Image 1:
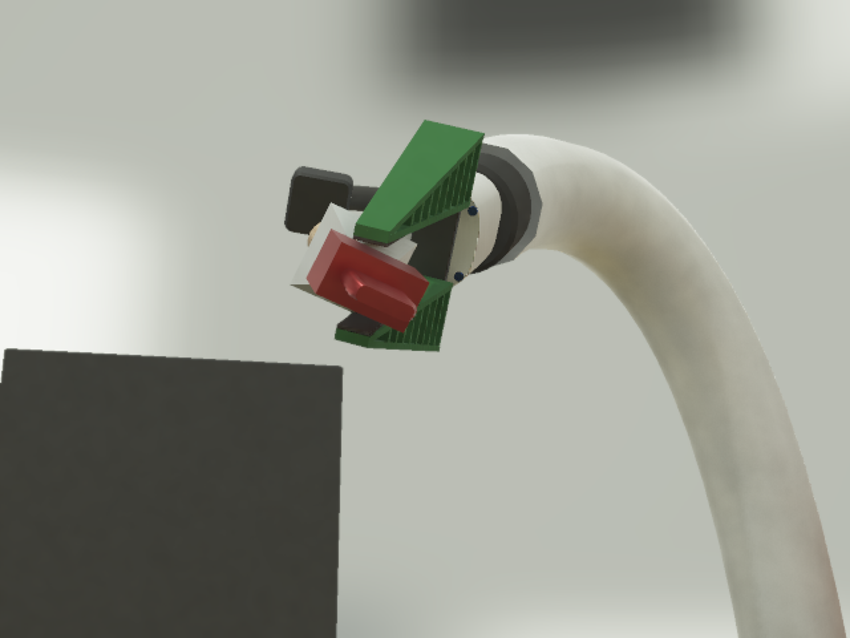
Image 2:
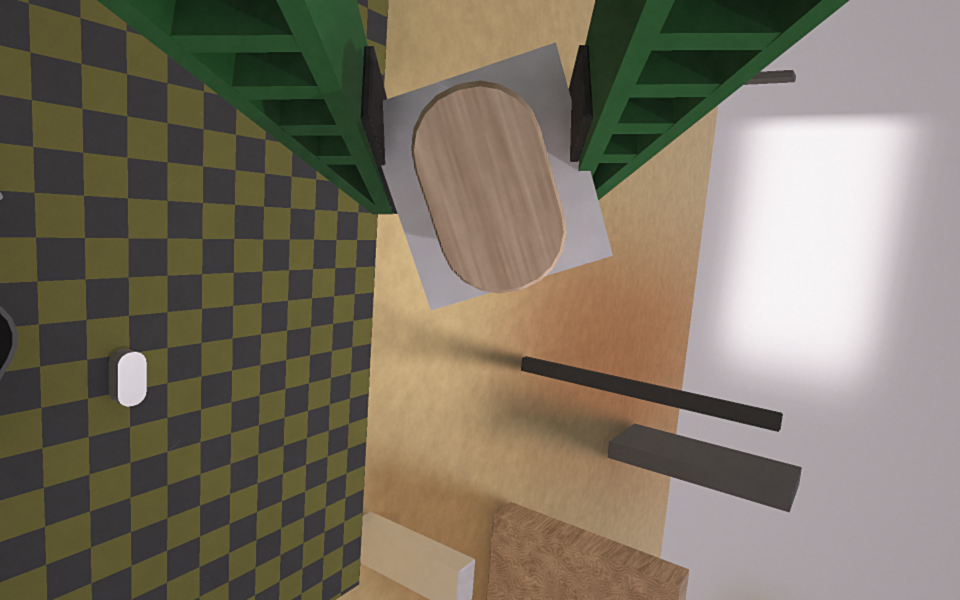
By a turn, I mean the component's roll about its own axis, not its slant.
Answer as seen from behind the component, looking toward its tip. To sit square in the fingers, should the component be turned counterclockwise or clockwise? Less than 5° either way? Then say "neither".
Clockwise
